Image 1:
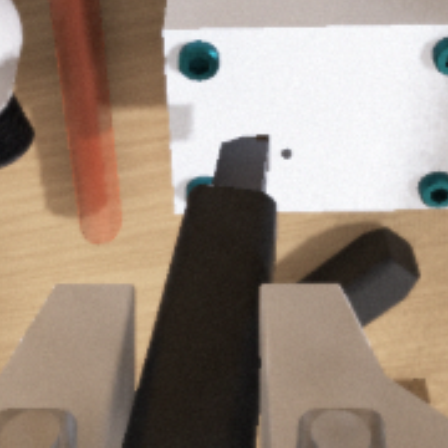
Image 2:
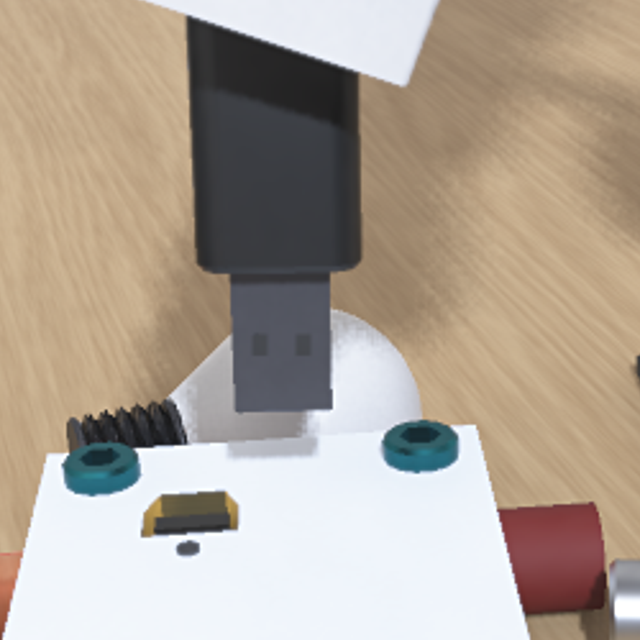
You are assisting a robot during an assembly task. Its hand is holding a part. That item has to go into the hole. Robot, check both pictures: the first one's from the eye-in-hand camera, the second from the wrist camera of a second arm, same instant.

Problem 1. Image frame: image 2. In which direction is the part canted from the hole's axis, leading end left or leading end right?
left
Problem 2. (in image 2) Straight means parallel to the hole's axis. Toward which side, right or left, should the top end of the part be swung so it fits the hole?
left
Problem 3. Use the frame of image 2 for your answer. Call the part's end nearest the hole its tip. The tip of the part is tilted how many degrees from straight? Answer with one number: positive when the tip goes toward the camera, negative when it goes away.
+9°
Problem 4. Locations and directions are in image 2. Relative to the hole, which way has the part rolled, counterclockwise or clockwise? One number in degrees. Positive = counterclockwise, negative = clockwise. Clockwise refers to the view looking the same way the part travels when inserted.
-1
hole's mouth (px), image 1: (248, 153)
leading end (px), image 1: (244, 158)
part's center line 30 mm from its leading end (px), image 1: (209, 350)
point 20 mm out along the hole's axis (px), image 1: (253, 260)
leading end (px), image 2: (284, 400)
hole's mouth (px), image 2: (191, 512)
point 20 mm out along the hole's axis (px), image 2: (167, 294)
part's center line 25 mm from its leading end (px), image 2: (275, 98)
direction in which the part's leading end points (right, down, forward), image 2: [0.01, 0.96, 0.28]
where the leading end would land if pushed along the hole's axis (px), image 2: (292, 500)
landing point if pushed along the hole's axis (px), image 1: (243, 113)
